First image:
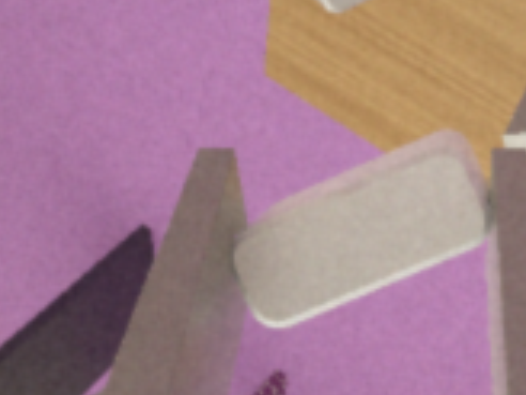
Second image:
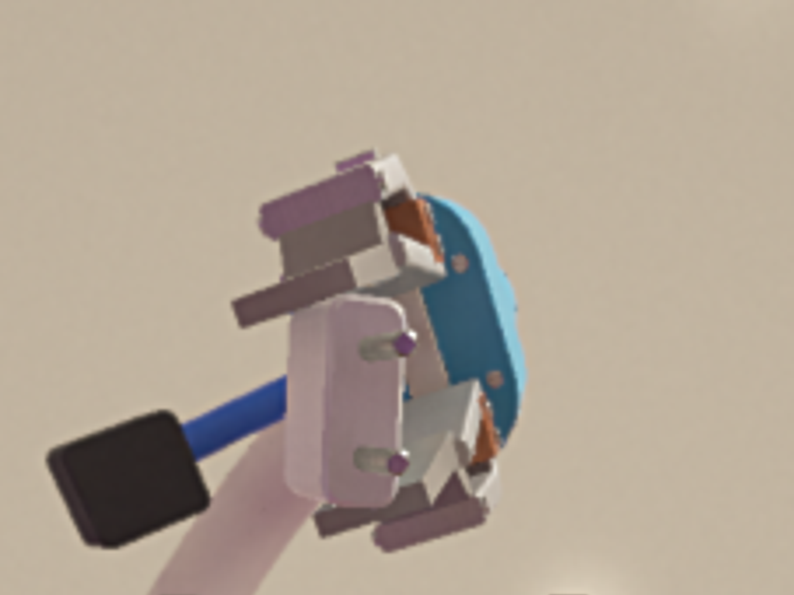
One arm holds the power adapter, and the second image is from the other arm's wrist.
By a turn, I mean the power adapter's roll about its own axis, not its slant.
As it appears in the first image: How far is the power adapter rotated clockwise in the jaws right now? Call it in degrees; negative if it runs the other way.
-24
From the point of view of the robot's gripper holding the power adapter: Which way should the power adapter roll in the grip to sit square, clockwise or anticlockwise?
Clockwise
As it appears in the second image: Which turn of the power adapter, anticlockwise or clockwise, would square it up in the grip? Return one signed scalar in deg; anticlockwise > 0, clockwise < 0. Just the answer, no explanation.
24
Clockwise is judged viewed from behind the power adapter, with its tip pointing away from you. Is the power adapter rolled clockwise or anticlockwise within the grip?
Anticlockwise
